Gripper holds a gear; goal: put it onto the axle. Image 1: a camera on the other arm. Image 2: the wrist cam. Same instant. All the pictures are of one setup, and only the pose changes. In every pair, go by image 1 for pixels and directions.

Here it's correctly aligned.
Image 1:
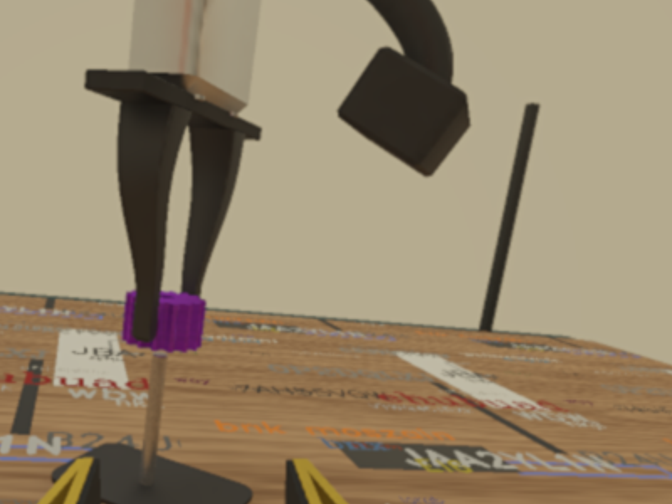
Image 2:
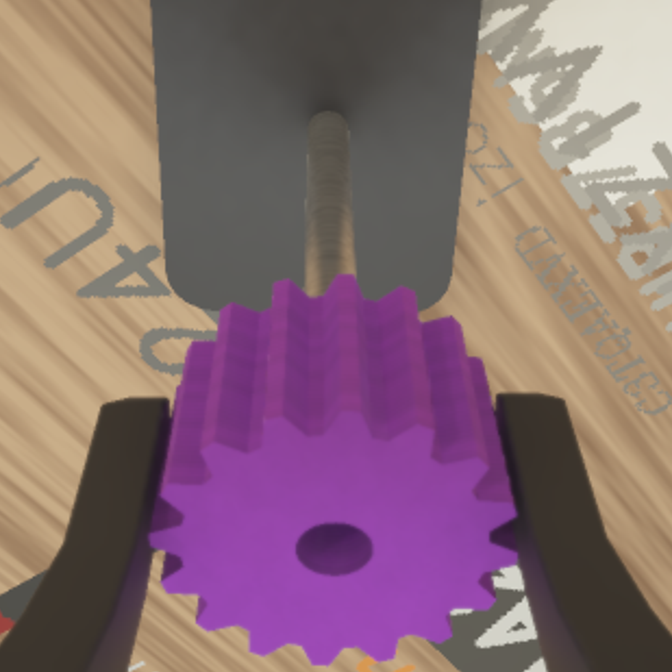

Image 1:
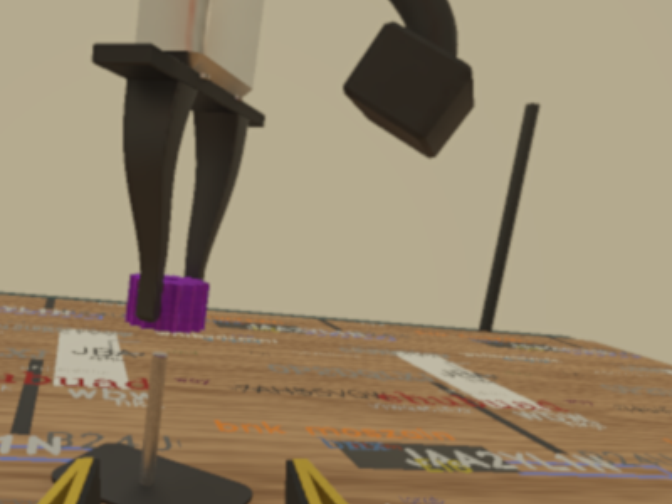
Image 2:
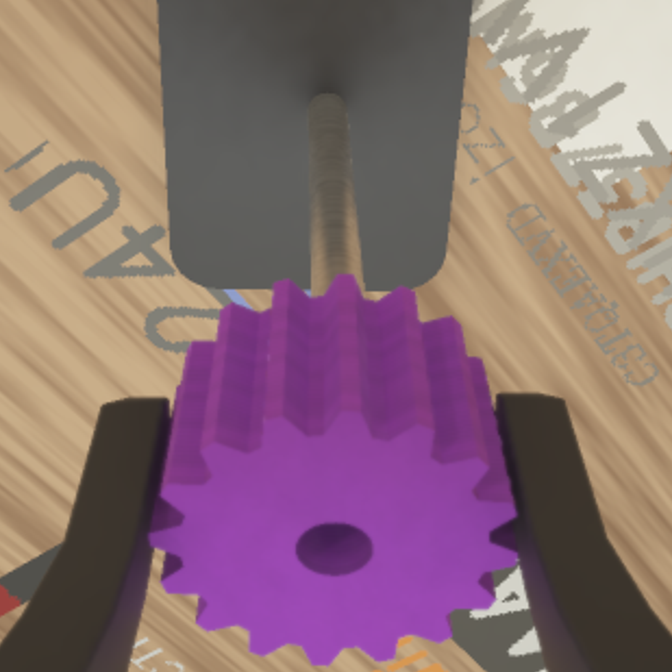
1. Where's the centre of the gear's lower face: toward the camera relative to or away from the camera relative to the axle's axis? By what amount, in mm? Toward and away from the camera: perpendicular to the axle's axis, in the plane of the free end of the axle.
away, 1 mm
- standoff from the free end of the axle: 12 mm
